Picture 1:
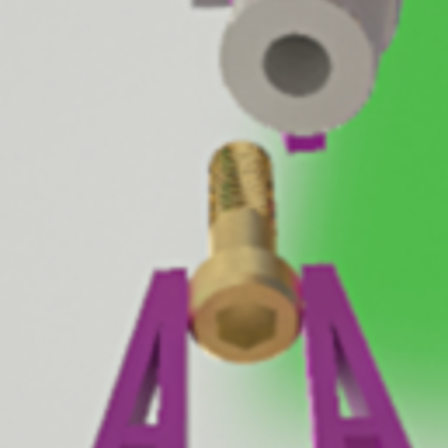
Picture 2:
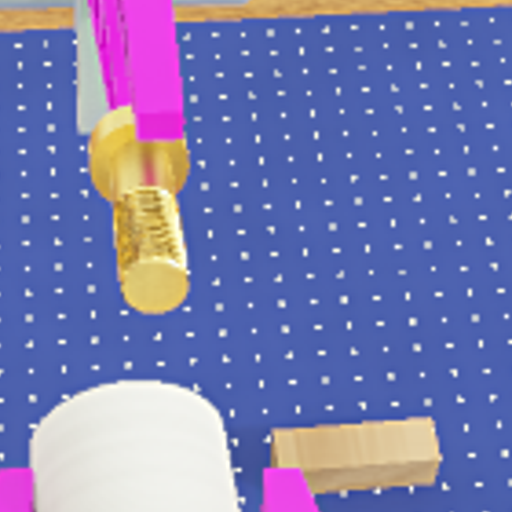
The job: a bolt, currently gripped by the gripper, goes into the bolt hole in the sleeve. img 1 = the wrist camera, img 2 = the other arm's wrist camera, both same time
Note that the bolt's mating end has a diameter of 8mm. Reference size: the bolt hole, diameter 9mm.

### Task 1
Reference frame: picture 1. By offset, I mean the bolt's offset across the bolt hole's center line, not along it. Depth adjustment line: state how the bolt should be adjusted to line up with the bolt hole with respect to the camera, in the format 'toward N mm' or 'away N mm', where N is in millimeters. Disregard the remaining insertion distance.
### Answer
toward 6.2 mm
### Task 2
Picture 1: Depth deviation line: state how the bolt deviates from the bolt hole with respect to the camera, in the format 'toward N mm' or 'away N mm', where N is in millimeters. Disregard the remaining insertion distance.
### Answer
away 6.2 mm
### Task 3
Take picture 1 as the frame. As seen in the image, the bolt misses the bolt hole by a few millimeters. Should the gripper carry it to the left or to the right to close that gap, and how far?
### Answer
To the right, 2.8 mm
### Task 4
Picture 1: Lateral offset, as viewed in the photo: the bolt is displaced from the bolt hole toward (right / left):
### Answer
Left
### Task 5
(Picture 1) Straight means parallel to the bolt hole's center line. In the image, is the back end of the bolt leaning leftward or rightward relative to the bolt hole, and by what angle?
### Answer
Rightward, 11.2°
